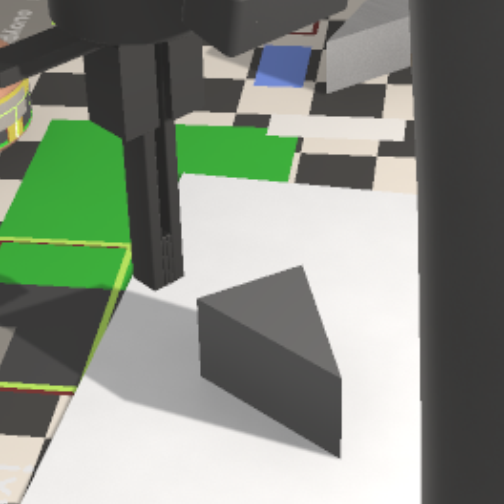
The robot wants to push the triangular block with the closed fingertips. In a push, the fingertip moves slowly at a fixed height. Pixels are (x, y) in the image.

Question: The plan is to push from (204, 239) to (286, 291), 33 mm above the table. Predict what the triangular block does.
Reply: It slides, and turns clockwise by about 10° (seen from above).
